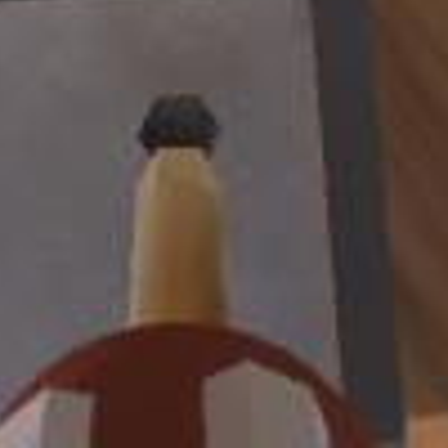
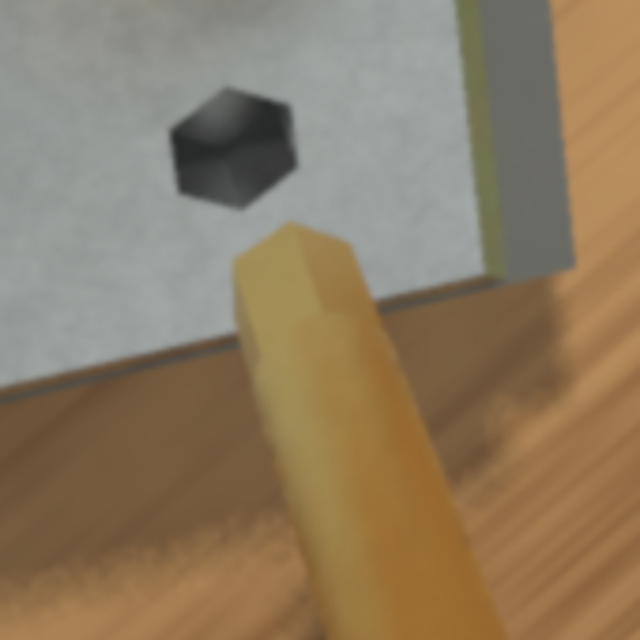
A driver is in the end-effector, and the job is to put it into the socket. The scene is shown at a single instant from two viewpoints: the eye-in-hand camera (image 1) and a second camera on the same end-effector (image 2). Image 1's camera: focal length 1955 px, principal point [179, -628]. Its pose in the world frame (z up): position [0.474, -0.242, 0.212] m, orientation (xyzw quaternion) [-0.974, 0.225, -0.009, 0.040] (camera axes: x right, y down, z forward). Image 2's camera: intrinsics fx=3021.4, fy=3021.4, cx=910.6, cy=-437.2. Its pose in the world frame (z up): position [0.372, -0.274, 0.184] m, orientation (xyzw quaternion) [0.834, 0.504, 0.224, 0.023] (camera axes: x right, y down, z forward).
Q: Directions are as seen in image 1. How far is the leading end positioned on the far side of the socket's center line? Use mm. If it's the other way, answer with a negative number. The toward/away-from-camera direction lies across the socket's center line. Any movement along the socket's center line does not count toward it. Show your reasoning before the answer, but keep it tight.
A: Image 1: leading end at [179, 182], socket at [180, 133]
Image 2: leading end at [290, 278], socket at [234, 149]
Let g be the gap along the axis, d the offset away from image 1's camera, and s the offset to the right in image 1
s ≈ -0.1 mm
In image 1 it looks 3.8 mm out along the axis: 0.29 g + 0.96 d = 3.8
In image 2 it looks 7.1 mm out along the axis: 0.46 g - 0.22 d + 0.86 s = 7.1
Solving: g = 15.3 mm, d = -0.7 mm
Answer: -0.7
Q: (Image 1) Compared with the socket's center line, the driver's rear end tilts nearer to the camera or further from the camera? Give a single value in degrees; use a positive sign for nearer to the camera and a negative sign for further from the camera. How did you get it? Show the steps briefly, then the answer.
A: If it were straight, the driver would be seen about 18° from end-on
It's seen about 18° from end-on
Its rear end leans 18 - 18 = 0°
Answer: 0
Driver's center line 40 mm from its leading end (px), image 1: [179, 396]
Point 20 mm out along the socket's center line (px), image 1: [180, 209]
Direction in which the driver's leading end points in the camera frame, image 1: [0.00, 0.08, 1.00]
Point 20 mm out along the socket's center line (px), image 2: [295, 327]
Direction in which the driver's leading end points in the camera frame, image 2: [-0.35, -0.26, 0.90]
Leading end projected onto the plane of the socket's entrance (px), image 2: [244, 146]
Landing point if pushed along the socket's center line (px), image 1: [179, 126]
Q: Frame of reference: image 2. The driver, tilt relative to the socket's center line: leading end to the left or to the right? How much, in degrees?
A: 0 degrees
